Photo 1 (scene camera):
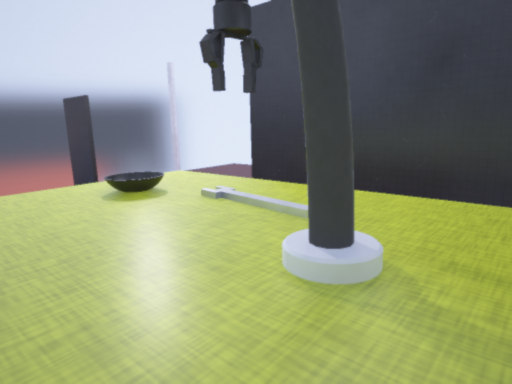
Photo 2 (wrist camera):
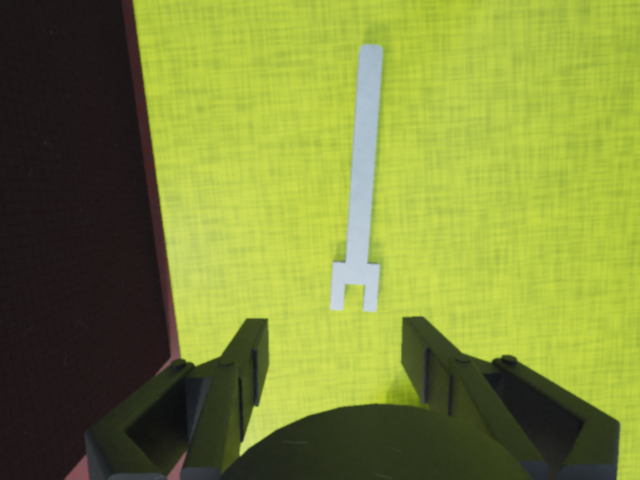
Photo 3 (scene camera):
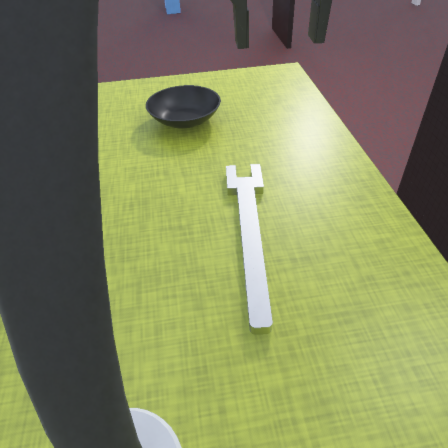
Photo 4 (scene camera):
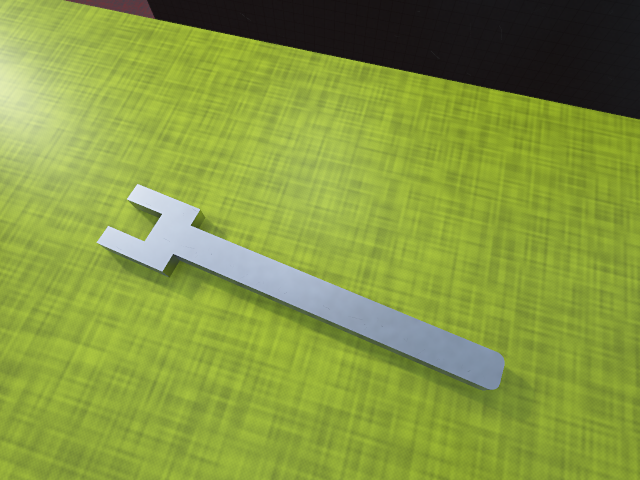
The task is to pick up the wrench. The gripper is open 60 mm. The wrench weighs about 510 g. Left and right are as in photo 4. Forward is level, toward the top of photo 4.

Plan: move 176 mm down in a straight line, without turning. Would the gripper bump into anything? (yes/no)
yes
